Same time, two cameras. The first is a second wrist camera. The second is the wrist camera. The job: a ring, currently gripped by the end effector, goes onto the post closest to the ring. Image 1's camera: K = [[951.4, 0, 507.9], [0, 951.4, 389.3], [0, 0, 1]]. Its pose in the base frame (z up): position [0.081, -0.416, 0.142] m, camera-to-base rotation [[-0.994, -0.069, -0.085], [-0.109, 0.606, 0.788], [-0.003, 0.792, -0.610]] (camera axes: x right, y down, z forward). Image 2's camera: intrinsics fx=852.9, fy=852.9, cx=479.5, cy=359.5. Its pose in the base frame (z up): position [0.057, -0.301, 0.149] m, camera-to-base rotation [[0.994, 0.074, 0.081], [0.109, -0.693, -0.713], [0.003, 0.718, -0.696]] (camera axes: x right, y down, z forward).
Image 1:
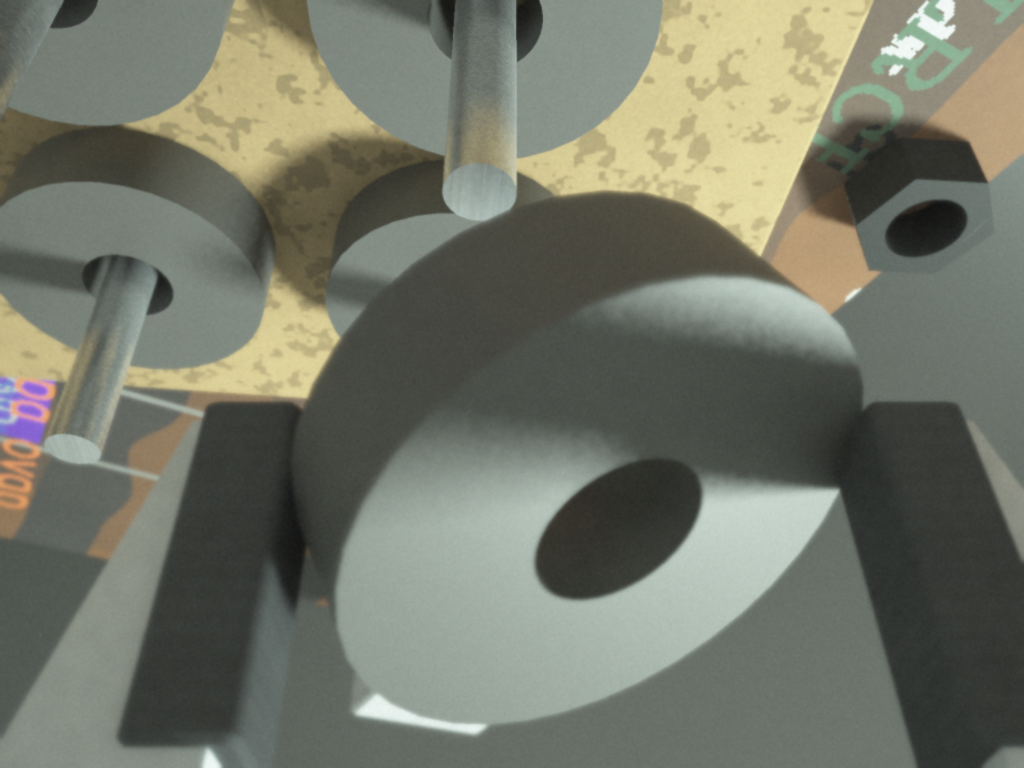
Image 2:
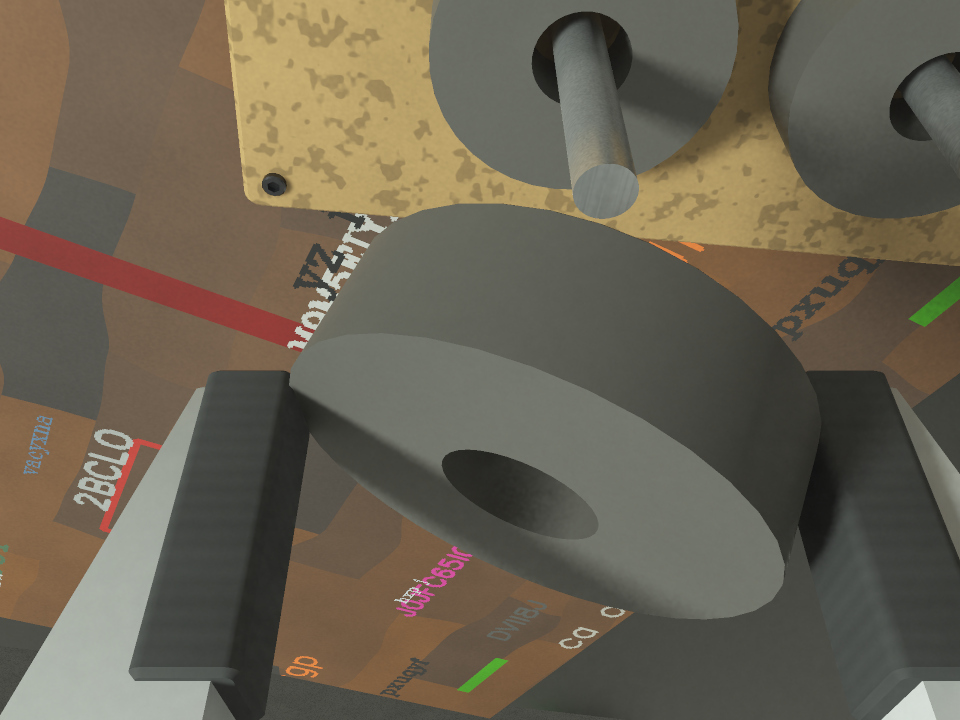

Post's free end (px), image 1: [479, 192]
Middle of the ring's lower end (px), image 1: [546, 427]
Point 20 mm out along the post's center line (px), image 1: [474, 348]
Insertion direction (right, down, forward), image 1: [0.00, -0.79, 0.61]
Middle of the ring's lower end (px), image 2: [571, 375]
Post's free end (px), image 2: [605, 192]
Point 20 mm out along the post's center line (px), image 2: [628, 314]
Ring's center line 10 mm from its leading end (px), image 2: [529, 471]
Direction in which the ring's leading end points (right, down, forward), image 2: [0.40, -0.79, 0.47]
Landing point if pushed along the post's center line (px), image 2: [551, 189]
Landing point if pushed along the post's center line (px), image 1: [540, 195]
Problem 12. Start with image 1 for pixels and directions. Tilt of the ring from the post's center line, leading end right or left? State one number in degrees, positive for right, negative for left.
-23.7
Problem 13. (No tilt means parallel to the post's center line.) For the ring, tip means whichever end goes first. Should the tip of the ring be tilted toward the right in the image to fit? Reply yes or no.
yes
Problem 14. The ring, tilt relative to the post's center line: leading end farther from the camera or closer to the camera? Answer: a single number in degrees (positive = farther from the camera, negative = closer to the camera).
13.4
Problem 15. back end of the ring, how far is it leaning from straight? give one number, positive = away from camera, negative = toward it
-13.4°
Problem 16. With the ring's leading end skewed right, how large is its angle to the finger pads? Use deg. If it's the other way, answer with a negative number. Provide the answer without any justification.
-23.6
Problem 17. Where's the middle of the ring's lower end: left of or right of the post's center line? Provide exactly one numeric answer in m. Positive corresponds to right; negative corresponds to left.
0.006
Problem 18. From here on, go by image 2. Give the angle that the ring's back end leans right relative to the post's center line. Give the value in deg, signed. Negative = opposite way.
-25.9
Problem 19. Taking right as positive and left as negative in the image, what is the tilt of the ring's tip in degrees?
25.9°
